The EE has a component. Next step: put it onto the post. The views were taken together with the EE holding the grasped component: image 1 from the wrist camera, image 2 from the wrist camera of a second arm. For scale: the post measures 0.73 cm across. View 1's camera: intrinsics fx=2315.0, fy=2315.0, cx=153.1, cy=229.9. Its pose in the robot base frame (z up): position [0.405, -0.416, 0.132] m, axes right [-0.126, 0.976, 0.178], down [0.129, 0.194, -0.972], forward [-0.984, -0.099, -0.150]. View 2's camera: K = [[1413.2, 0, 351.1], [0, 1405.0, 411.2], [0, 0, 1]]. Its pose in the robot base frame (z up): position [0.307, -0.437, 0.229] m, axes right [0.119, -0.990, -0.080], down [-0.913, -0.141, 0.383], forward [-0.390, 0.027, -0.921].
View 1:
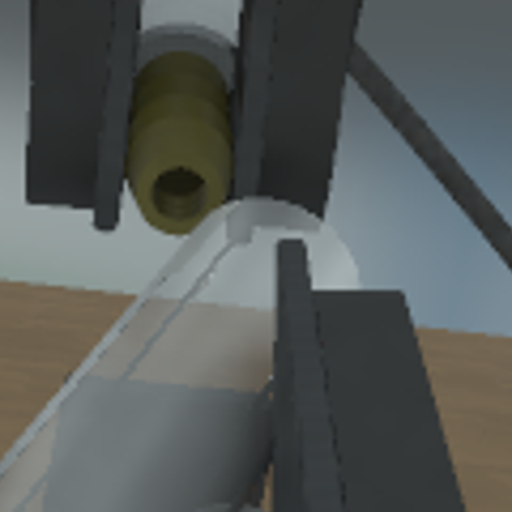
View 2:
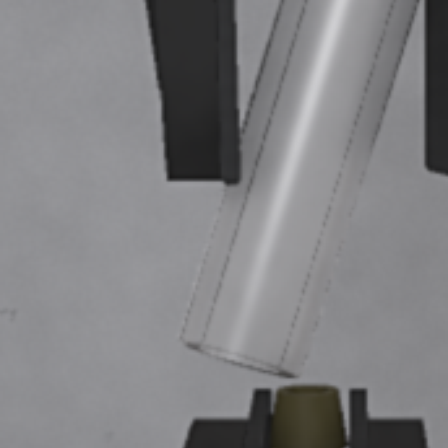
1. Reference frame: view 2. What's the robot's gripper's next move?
Swing the component's back end 18° left and 5° towards the camera, pivoting on its leading end. Shift the component 0.61 cm right and 0.51 cm towards the camera. Then guide it straight on.
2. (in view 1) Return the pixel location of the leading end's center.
(271, 283)
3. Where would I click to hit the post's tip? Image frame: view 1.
(179, 194)
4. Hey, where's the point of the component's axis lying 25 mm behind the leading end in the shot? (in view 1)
(139, 465)
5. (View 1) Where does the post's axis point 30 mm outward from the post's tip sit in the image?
(178, 378)
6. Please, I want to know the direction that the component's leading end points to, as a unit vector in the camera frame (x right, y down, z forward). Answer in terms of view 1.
[0.33, -0.38, 0.86]
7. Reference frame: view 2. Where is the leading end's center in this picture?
(239, 359)
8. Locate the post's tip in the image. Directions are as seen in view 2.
(307, 389)
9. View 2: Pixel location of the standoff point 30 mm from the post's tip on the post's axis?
(300, 44)
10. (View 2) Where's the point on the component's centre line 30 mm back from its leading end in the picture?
(336, 44)
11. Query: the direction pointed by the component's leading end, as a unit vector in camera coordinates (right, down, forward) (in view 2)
[-0.30, 0.95, 0.10]
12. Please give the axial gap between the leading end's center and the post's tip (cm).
0.20 cm
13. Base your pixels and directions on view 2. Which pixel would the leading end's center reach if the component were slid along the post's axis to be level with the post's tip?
(240, 381)
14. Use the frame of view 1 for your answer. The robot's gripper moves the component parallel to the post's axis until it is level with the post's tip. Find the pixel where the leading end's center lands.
(270, 272)
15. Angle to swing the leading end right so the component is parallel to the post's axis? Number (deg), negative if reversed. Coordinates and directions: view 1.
-19
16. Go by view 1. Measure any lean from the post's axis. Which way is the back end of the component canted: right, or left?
It's canted left.
